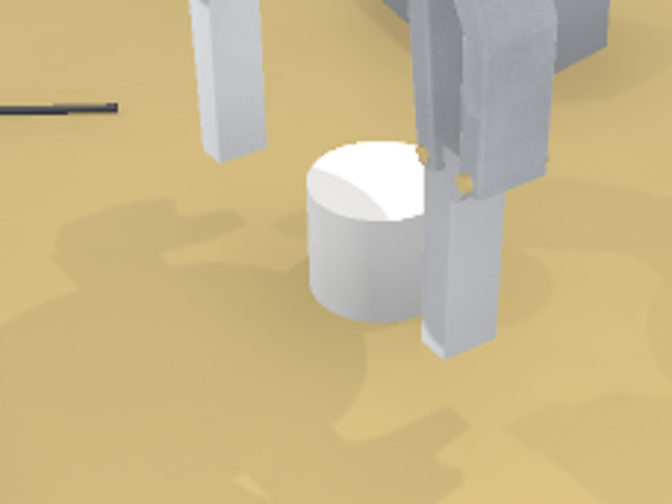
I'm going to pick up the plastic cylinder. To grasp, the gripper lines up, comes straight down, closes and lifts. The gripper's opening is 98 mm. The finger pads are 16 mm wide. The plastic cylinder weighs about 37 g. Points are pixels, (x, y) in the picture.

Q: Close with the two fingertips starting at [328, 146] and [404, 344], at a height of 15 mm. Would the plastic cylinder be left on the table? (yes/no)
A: no
